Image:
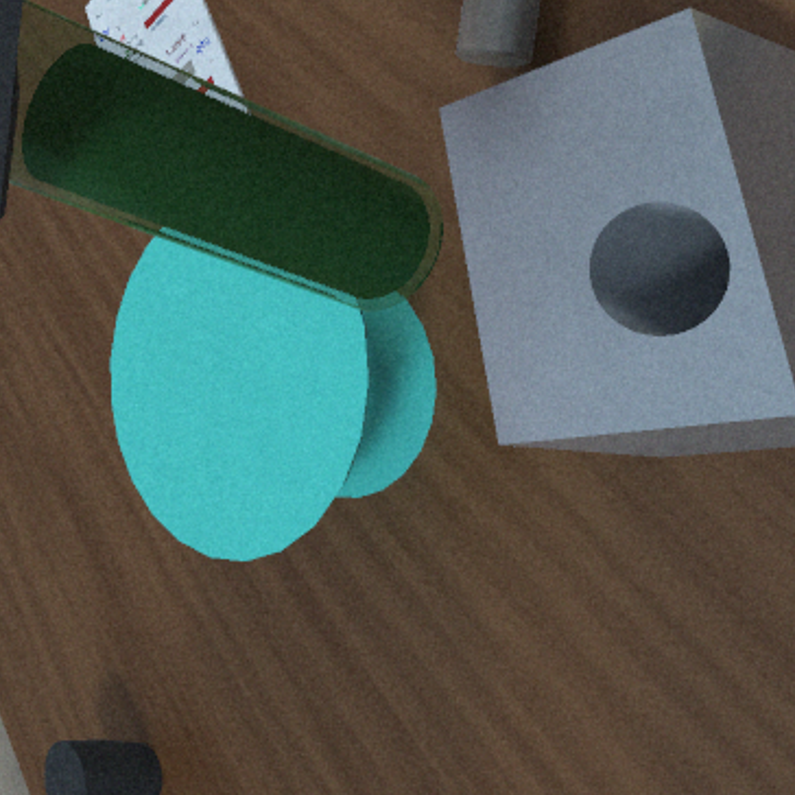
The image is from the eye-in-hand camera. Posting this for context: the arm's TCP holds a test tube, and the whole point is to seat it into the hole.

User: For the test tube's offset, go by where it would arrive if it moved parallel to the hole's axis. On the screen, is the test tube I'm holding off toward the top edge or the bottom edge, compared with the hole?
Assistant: bottom

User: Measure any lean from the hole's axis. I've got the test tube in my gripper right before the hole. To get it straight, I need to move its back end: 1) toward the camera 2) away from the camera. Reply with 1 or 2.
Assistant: 1

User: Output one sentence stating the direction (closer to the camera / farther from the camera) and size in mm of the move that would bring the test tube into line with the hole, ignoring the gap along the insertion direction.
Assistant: Move it 3 mm farther from the camera.

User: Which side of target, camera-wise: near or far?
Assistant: Near.
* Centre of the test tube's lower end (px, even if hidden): [382, 241]
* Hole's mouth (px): [655, 268]
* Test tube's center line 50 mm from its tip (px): [161, 151]
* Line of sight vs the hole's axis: 29.4 deg
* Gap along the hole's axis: 85 mm
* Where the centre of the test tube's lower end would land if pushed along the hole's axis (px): [665, 296]
